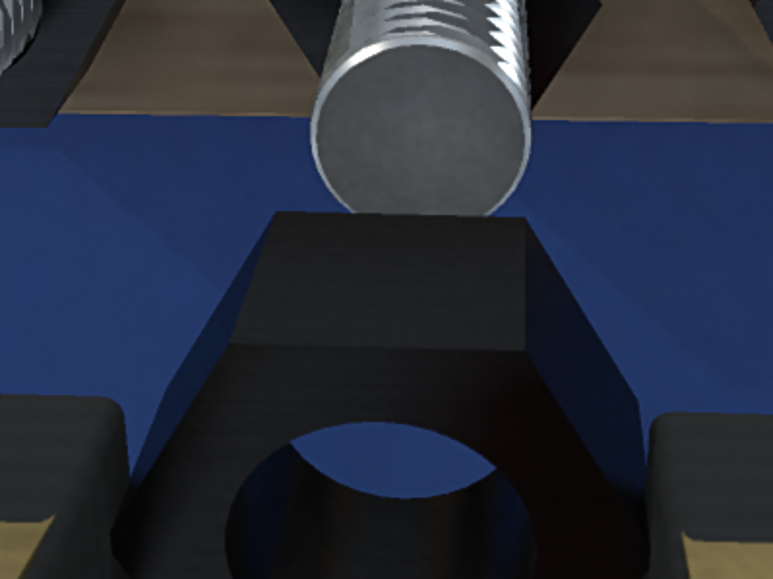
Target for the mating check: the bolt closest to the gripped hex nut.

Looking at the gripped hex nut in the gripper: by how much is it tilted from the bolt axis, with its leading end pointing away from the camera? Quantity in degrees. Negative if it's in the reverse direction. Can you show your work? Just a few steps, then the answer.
If it were straight, the gripped hex nut would be seen about 37° from end-on
It's seen about 37° from end-on
Its rear end leans 37 - 37 = 0°
Final answer: 0
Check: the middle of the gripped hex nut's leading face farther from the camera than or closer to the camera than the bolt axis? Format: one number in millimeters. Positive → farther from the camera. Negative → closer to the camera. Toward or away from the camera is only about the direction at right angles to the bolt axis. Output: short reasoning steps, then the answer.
Leading end at (402, 391), bolt at (420, 141)
Gap along the axis ≈ 13.1 mm
Pushed straight on, it lands at (413, 278)
Its miss has a component of 137.1 px farther from the camera
Scale that way ≈ 12.5 px/mm
Offset = 137.1 / 12.5 = 11.0 mm
Final answer: 11.0
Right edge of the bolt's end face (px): (524, 151)
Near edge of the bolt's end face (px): (430, 45)
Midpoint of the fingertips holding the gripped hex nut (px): (388, 503)
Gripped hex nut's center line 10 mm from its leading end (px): (386, 503)
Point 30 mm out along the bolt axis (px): (389, 419)
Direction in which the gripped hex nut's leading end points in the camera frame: [0.02, -0.34, 0.94]
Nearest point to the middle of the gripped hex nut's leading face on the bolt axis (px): (409, 238)
